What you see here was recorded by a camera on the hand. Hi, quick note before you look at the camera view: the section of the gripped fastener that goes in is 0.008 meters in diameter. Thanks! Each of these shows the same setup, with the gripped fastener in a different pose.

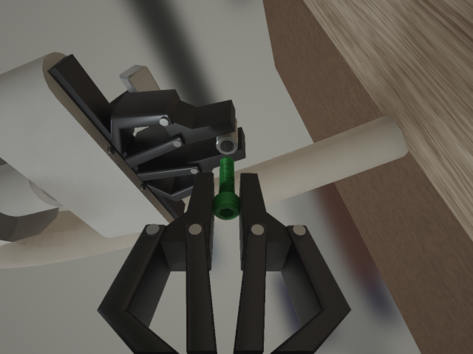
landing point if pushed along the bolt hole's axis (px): (227, 148)

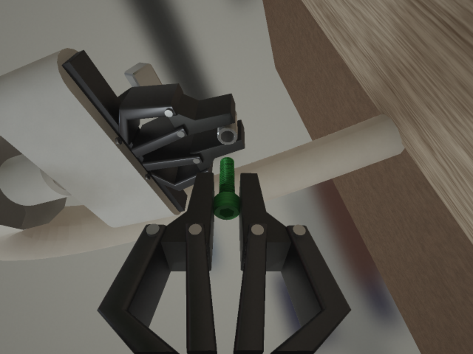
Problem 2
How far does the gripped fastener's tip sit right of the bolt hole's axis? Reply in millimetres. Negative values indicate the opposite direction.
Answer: 0.0
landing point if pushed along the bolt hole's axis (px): (227, 136)

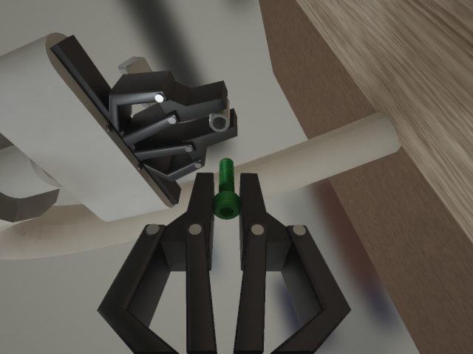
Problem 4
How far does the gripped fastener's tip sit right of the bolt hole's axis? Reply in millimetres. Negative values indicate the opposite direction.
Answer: 4.6
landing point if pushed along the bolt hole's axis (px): (226, 134)

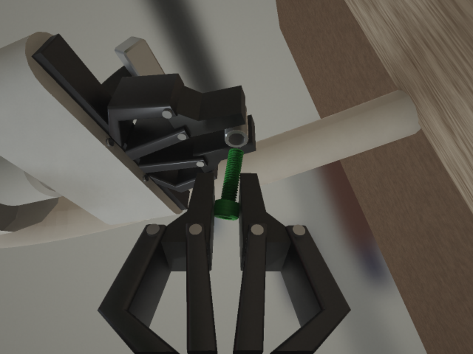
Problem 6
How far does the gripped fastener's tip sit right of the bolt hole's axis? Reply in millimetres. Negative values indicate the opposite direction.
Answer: -0.2
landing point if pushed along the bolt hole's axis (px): (236, 142)
